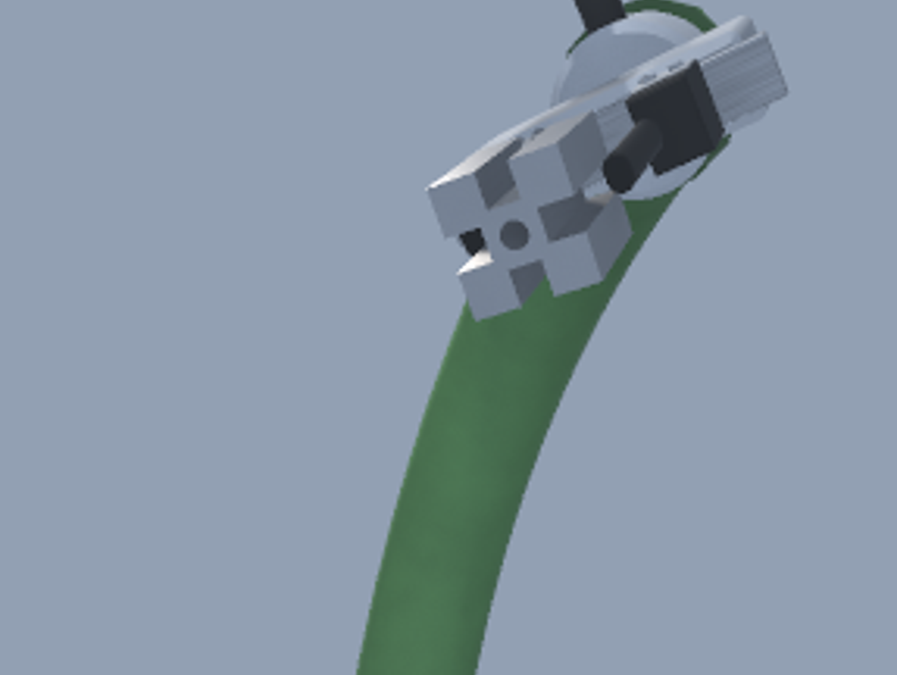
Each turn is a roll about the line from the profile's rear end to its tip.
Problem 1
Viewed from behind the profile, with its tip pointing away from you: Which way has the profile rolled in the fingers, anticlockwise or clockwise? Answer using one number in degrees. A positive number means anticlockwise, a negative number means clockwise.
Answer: 6
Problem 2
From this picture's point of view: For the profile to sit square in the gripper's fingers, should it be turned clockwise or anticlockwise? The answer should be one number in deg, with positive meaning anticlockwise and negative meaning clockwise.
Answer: 6
